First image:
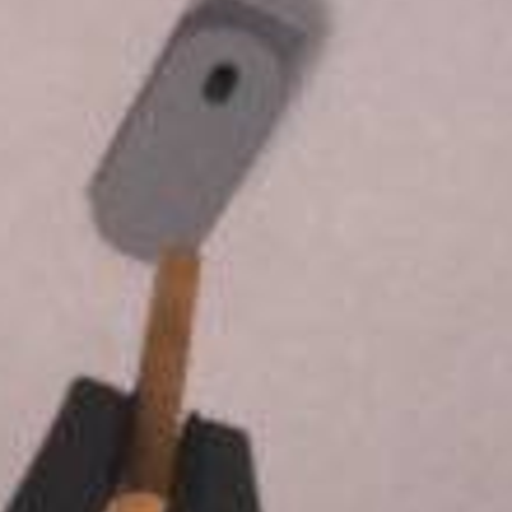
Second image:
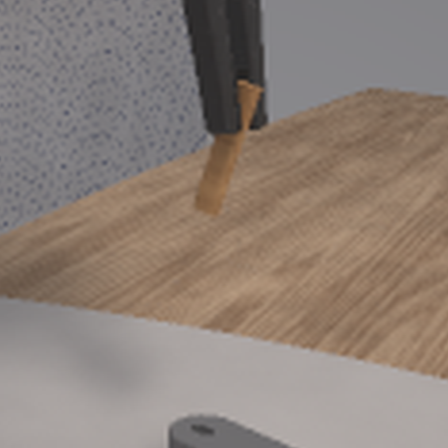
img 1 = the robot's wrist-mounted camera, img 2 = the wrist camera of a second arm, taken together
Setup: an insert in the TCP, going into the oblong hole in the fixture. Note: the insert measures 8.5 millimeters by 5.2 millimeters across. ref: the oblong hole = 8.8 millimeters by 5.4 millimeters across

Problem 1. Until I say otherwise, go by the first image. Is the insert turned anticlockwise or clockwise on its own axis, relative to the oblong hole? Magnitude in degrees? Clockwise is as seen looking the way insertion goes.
7 degrees anticlockwise
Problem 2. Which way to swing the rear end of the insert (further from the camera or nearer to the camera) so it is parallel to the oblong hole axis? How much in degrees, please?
17 degrees nearer
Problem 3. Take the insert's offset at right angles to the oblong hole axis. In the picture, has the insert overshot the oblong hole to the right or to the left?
It has overshot to the left.
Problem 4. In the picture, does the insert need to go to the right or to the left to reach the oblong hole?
It needs to go to the right.
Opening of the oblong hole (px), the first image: [220, 83]
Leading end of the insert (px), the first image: [178, 265]
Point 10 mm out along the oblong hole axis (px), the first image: [218, 103]
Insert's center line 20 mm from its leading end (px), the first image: [160, 379]
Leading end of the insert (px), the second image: [205, 210]
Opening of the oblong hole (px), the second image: [202, 429]
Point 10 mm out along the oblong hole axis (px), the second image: [204, 401]
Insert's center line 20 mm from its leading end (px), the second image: [226, 148]
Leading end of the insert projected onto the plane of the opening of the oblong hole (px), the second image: [196, 432]
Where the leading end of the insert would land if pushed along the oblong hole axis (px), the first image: [206, 76]
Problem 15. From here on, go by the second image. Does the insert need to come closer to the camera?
No.
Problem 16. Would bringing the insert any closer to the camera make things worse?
Yes
